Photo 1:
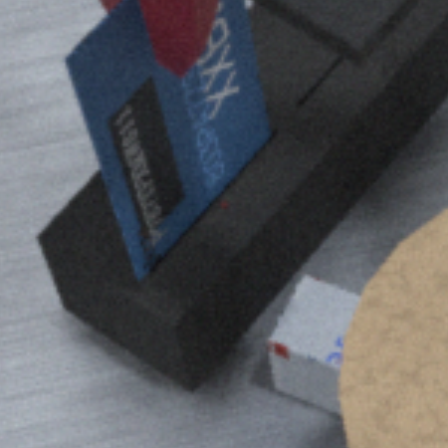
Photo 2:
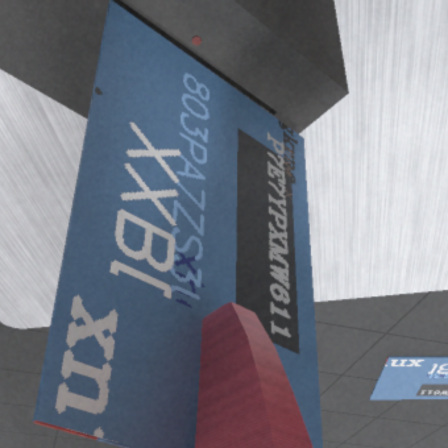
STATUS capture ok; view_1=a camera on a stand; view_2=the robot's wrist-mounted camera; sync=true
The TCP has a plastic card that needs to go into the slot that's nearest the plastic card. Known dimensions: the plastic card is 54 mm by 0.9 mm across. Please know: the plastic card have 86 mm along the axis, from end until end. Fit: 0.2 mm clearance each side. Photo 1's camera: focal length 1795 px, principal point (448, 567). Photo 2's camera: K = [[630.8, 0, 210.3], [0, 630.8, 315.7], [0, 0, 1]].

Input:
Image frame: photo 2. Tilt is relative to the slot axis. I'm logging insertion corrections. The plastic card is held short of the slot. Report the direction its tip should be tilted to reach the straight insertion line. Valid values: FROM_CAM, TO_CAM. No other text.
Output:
FROM_CAM

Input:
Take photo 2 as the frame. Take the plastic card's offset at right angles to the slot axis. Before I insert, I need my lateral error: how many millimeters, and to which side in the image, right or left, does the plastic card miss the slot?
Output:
6.6 mm, right

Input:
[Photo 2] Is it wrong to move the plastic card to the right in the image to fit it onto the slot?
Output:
Yes

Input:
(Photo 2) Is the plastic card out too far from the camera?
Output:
Yes

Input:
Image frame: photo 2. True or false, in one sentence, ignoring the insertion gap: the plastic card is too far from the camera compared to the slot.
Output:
True, it is too far from the camera.

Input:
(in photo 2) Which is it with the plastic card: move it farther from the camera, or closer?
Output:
Move it closer to the camera, 1.6 mm.
